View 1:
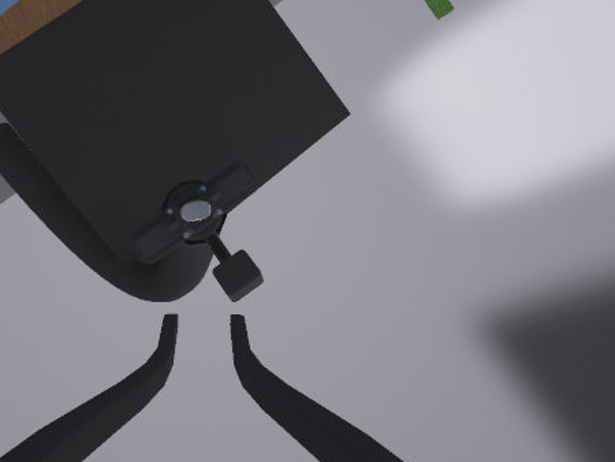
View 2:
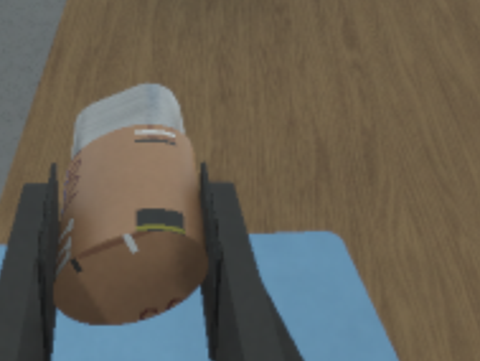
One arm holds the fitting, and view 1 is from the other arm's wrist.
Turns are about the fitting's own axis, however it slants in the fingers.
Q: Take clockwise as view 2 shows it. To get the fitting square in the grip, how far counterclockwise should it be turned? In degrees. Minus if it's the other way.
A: -24
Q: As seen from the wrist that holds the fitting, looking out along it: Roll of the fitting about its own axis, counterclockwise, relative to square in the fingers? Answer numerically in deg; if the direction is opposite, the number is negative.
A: 24
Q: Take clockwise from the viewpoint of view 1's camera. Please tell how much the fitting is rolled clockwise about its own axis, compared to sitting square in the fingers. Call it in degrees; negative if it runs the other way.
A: 24
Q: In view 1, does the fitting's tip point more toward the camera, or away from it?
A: toward
